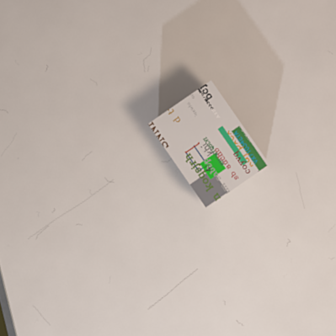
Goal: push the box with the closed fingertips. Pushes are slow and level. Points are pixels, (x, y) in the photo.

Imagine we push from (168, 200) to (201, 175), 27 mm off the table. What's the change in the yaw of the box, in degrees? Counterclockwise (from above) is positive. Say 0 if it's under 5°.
8
